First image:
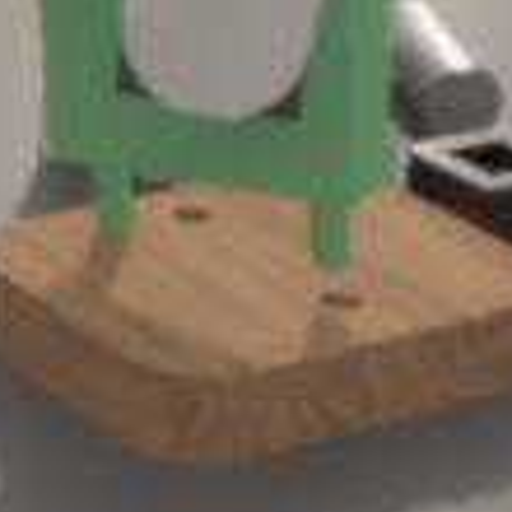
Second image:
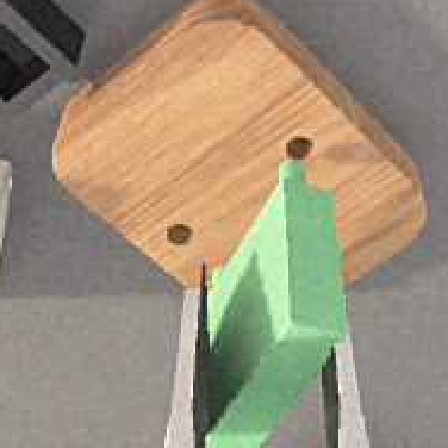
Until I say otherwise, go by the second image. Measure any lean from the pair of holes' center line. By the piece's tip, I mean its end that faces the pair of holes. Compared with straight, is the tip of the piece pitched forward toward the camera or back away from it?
The tip is pitched forward toward the camera.

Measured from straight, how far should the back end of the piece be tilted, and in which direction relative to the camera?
7.1°, toward the camera

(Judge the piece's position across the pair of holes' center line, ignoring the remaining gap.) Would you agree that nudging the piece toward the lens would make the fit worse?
No

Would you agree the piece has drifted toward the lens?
No

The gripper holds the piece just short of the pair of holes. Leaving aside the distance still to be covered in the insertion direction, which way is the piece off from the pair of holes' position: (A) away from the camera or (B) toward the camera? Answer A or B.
A

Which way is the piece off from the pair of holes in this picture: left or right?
right

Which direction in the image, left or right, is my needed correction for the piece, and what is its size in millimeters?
Left, 4 mm

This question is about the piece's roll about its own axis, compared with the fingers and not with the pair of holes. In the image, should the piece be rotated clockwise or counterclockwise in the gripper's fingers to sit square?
counterclockwise

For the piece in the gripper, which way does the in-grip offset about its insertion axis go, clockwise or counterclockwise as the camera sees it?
clockwise

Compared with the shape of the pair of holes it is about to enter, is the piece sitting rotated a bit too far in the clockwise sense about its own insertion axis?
No

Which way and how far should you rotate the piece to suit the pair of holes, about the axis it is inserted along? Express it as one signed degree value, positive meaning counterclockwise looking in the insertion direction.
-24.4°
